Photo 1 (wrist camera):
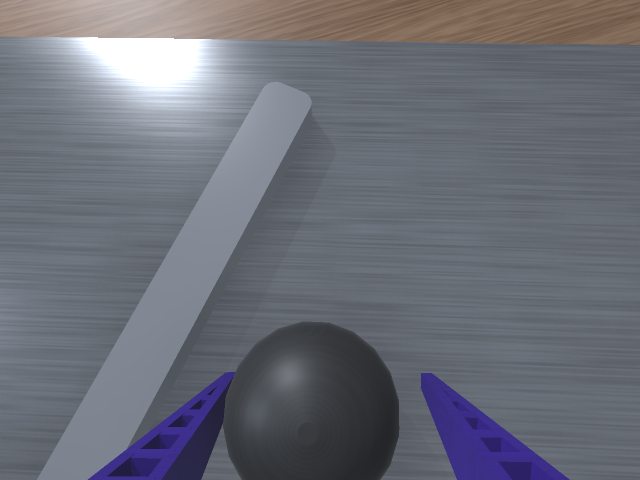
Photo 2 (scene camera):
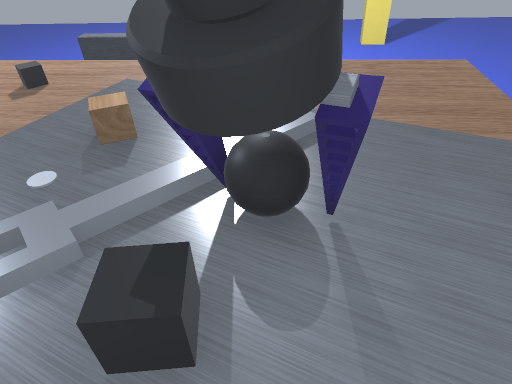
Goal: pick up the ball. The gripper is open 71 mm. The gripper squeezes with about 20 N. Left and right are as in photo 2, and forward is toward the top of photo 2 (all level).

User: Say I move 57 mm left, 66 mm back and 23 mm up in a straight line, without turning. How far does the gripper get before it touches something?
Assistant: All the way
